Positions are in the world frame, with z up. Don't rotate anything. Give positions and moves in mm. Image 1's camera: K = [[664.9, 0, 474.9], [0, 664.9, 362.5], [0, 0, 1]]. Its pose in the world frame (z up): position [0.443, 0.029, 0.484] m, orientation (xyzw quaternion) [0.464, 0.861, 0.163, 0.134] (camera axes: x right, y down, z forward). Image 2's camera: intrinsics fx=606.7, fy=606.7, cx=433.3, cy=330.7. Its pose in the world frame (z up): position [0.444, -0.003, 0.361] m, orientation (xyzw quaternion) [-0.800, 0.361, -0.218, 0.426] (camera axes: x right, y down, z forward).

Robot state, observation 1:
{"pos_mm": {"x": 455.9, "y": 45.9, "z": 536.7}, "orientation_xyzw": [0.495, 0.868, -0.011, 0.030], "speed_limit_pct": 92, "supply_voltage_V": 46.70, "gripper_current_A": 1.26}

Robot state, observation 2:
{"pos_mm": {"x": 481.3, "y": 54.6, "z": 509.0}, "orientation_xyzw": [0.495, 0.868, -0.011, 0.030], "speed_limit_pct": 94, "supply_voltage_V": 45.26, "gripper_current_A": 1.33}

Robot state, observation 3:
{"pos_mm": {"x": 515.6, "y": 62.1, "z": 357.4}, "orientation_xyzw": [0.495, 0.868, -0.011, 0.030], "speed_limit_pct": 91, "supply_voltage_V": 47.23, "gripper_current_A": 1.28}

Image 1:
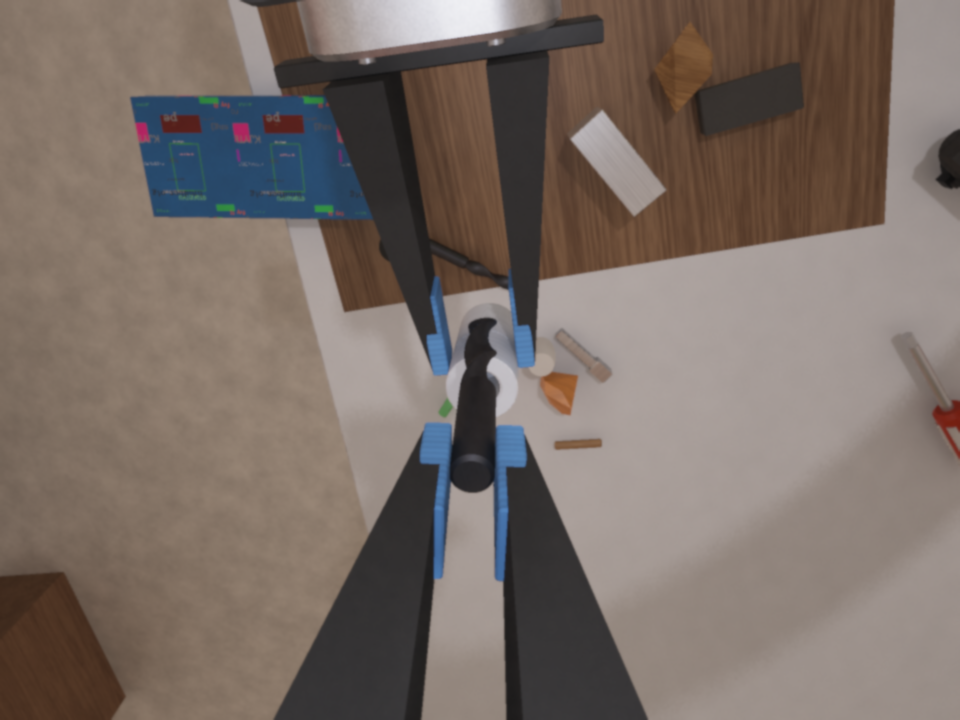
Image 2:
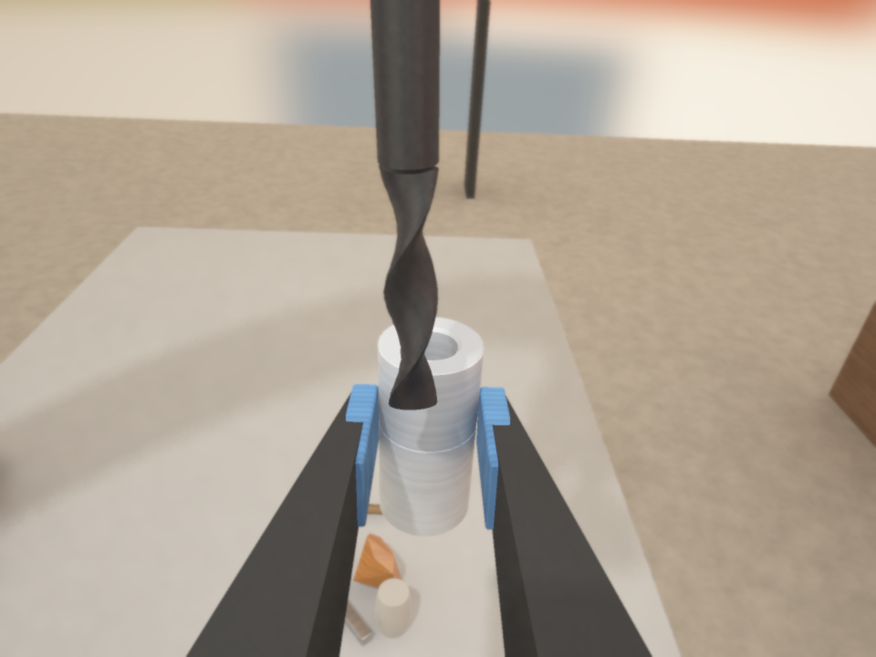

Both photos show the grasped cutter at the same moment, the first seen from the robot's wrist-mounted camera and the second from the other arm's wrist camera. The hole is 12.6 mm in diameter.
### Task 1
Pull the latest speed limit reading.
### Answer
91%

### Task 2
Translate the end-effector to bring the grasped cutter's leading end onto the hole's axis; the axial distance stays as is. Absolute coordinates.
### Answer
{"x": 535.9, "y": 74.6, "z": 356.9}
